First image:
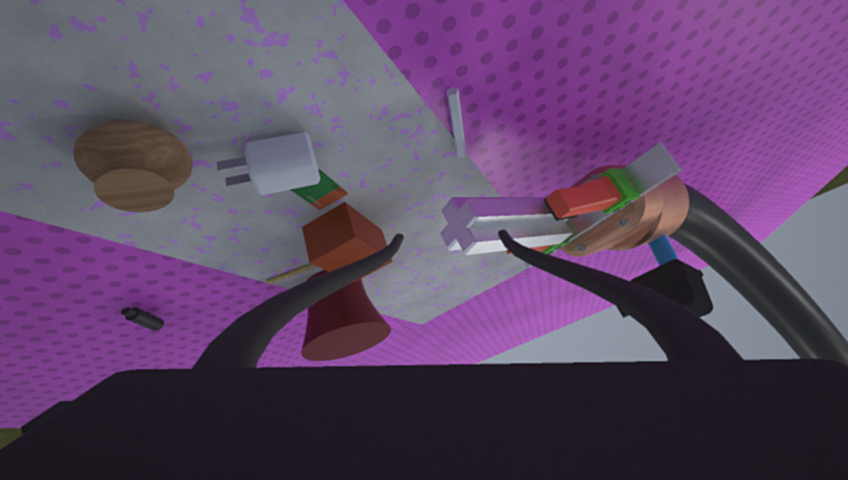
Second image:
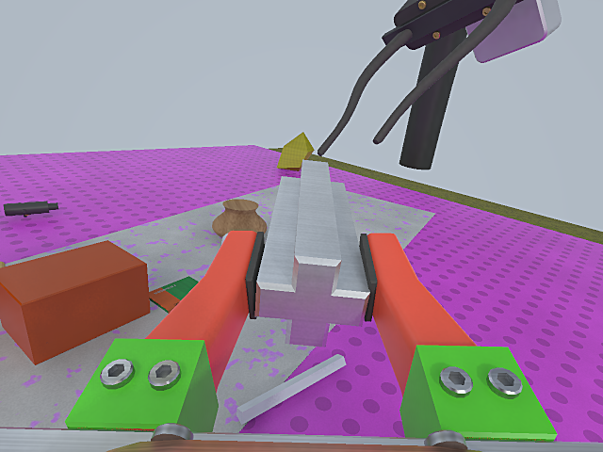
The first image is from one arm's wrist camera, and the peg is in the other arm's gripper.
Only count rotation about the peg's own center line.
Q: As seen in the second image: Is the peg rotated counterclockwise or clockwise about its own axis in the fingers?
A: clockwise
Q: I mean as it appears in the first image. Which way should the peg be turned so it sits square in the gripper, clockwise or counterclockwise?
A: clockwise
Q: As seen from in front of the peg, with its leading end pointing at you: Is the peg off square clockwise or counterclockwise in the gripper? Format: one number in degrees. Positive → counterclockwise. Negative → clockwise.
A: +6
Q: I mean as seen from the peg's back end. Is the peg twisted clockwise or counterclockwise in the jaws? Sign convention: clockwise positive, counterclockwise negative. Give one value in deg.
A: +6
